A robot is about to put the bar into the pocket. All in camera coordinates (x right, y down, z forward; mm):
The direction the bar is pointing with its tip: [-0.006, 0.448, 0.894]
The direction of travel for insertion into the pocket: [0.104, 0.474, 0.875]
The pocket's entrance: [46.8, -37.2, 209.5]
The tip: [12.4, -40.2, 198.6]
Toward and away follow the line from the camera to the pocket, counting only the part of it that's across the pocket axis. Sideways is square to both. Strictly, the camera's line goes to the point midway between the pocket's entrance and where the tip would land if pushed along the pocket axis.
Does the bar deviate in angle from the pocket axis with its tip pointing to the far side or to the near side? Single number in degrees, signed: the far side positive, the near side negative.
1.3
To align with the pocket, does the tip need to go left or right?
right
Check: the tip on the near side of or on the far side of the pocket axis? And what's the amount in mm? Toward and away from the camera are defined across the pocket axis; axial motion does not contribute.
near side, 5.8 mm
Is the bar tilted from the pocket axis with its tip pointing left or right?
left
